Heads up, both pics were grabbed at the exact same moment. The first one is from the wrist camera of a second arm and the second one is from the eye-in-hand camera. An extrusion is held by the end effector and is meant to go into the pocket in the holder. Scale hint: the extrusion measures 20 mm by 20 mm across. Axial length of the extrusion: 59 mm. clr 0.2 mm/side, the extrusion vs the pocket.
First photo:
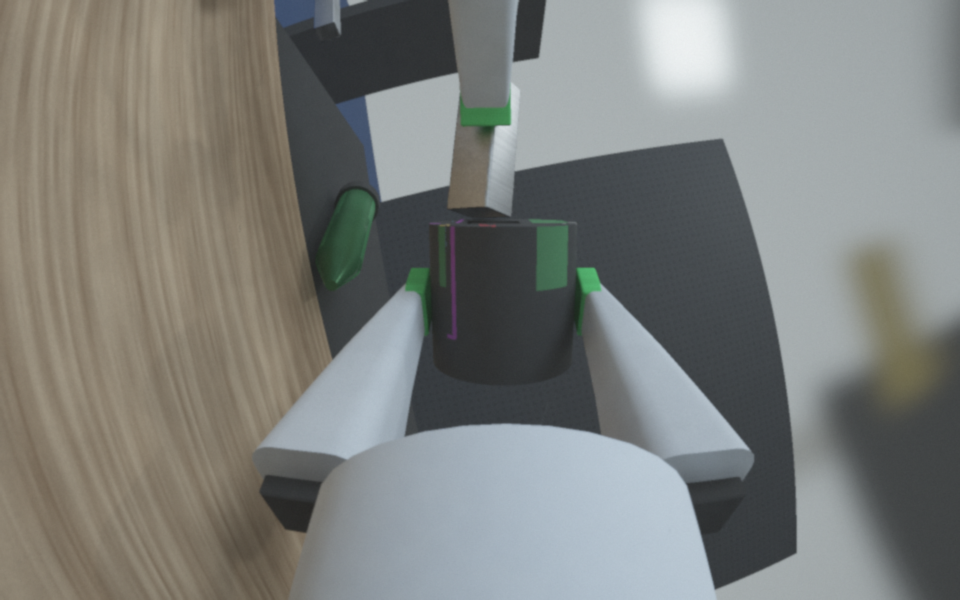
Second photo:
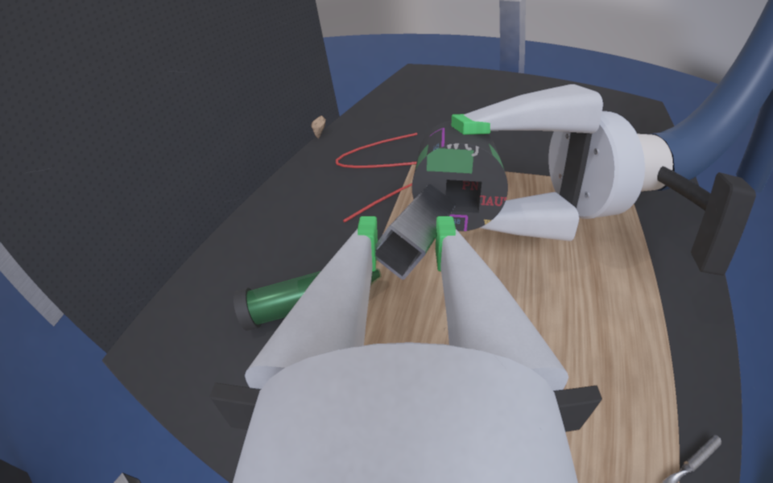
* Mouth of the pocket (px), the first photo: x=492, y=222
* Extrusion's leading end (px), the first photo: x=479, y=212
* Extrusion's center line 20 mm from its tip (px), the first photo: x=483, y=167
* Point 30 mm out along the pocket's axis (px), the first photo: x=491, y=142
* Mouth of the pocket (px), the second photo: x=462, y=196
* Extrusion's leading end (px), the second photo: x=433, y=205
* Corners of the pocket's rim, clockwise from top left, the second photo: x=446, y=179, x=481, y=181, x=478, y=213, x=444, y=210
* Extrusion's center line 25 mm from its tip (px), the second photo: x=420, y=222
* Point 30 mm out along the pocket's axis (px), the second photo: x=464, y=222
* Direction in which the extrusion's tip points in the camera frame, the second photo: [0.38, -0.44, 0.81]
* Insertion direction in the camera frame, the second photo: [0.15, -0.54, 0.83]
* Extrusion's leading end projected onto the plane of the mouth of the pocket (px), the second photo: x=433, y=203
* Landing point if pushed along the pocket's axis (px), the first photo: x=479, y=220
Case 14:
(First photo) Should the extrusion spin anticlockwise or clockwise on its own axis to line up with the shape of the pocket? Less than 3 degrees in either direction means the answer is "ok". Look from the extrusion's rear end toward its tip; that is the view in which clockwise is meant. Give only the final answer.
Anticlockwise
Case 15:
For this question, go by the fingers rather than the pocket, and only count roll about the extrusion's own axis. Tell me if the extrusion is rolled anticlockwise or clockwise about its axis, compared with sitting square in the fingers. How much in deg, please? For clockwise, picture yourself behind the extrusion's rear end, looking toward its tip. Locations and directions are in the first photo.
32.7 degrees clockwise
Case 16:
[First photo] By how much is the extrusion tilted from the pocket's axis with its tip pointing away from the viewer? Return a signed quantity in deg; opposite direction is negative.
-13.6
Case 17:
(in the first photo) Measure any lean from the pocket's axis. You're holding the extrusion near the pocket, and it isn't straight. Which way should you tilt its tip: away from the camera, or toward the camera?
away
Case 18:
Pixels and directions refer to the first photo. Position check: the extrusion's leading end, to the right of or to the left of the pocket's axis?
Left
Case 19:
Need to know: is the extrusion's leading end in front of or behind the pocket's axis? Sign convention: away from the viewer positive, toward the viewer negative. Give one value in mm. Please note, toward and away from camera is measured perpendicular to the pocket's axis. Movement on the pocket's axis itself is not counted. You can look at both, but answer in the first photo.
17.0
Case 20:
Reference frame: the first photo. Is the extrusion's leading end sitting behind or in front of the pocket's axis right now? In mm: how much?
17.0 mm behind
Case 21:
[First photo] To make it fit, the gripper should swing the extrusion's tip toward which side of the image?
Right
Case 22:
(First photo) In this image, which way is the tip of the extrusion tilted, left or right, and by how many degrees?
Left, 5.4 degrees
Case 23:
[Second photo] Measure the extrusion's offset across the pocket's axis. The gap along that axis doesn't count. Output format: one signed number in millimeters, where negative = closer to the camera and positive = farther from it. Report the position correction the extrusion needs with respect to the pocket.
-4.8
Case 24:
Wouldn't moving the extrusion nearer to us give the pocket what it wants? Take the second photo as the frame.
Yes
